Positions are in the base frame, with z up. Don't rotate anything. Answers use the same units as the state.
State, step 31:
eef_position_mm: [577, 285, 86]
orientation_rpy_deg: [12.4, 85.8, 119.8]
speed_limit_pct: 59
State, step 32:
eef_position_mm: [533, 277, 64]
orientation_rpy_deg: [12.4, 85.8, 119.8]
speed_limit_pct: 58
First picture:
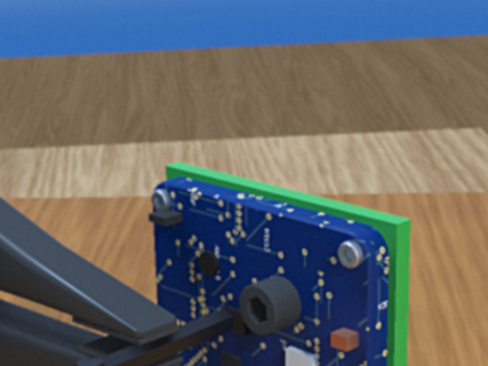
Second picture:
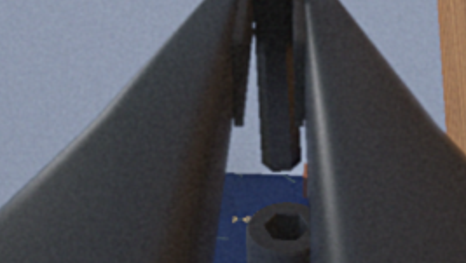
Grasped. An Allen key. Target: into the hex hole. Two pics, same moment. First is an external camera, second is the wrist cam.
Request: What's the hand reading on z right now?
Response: 64 mm

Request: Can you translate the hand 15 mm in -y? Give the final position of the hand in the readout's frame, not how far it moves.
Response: [533, 262, 64]

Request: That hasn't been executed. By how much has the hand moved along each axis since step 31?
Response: [-44, -8, -22]
